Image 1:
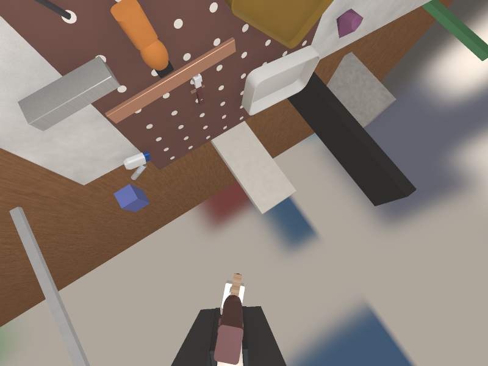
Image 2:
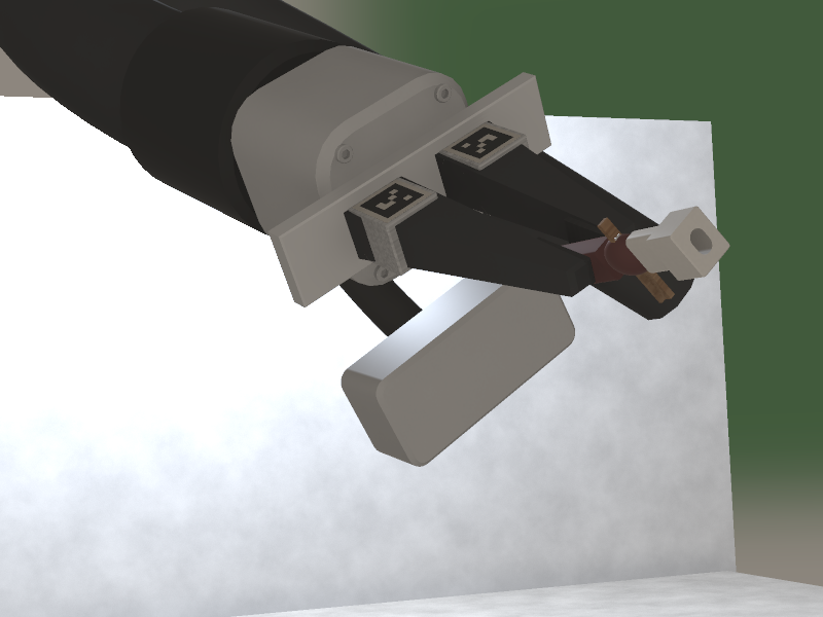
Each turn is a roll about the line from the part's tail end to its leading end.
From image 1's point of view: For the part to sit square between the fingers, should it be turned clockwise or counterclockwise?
counterclockwise

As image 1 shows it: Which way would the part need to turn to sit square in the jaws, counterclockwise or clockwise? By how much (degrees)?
counterclockwise, 13°
